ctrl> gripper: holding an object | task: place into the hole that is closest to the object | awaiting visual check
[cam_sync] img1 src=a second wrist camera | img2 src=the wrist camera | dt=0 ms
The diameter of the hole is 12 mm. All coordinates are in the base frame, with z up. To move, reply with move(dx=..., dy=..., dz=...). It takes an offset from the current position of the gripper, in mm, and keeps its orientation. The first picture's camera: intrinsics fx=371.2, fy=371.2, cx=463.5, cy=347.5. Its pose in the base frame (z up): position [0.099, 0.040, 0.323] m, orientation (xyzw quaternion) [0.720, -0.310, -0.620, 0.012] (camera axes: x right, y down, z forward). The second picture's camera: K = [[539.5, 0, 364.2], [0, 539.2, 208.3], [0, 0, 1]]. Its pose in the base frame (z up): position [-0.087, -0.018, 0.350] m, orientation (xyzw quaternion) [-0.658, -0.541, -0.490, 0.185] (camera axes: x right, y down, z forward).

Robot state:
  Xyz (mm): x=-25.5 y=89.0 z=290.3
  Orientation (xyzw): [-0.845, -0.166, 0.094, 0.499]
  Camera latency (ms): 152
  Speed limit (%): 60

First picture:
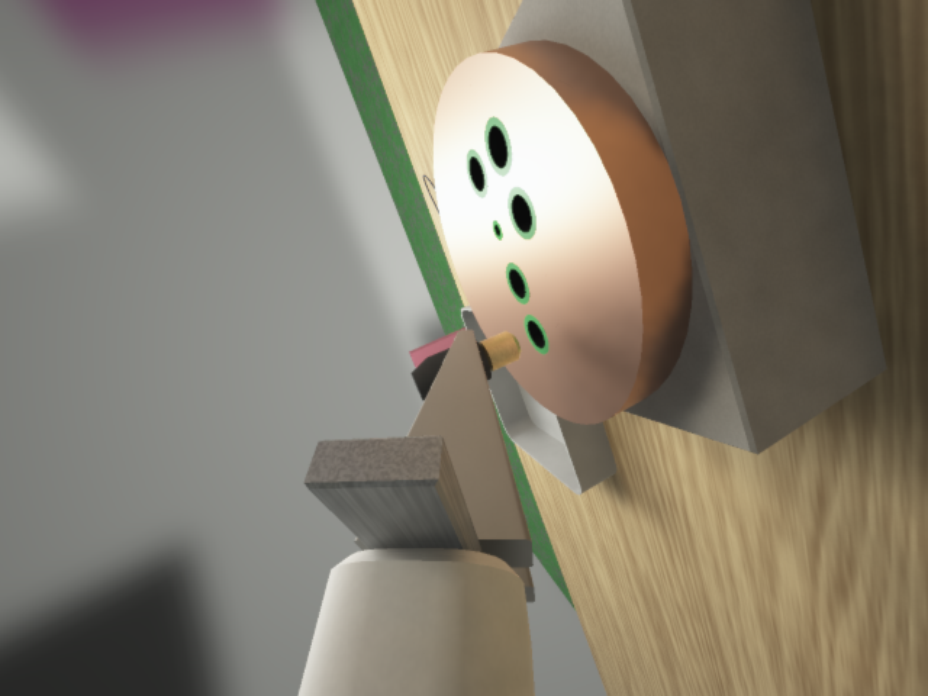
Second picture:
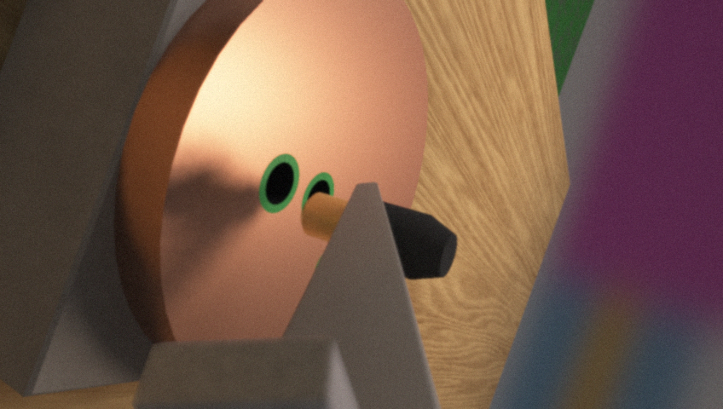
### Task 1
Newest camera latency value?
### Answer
152 ms
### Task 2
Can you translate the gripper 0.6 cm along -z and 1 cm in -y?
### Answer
move(dx=0.0, dy=-10.0, dz=-6.0)
